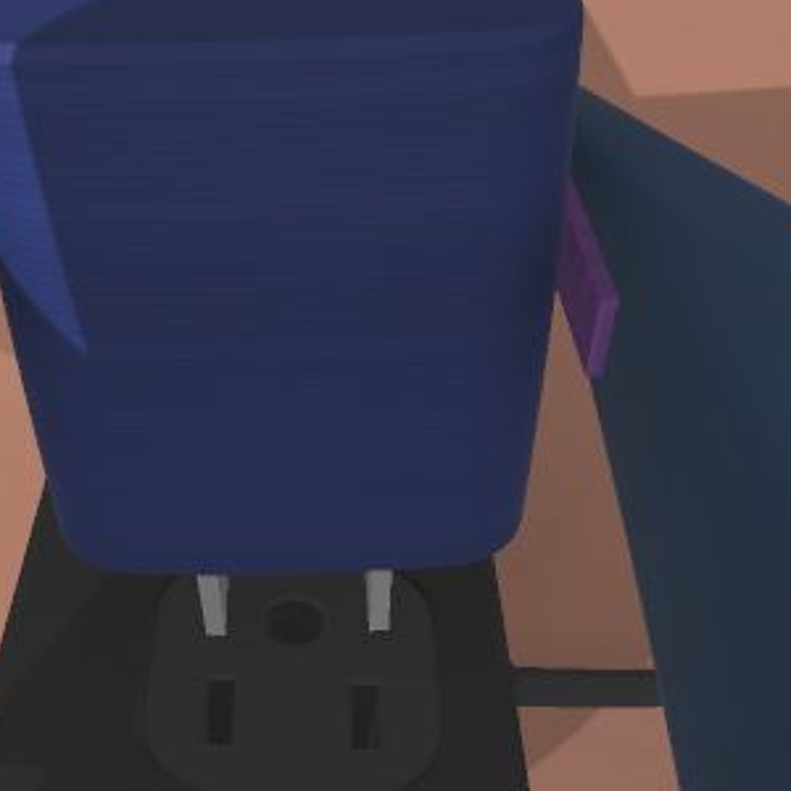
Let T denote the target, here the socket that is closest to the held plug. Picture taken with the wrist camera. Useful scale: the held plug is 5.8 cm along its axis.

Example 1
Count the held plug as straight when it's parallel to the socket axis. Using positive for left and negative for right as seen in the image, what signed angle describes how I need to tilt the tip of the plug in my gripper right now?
4°
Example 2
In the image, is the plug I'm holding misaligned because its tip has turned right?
Yes
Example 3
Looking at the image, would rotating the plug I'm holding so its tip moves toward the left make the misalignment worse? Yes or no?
No
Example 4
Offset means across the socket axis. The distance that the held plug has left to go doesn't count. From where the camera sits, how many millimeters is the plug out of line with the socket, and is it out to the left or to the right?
0.7 mm, to the left
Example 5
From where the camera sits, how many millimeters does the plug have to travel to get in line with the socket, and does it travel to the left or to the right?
0.7 mm, to the right
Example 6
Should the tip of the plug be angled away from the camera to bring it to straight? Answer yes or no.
no
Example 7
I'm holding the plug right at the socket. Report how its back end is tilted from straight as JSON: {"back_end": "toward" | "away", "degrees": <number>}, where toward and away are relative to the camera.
{"back_end": "toward", "degrees": 4}
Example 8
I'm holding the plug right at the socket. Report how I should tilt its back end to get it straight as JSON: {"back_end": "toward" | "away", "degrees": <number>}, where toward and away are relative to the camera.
{"back_end": "away", "degrees": 4}
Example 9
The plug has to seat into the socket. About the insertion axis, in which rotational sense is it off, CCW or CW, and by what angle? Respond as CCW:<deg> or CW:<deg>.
CCW:2
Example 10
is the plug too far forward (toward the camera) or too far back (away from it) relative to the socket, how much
too far back, 2.5 mm
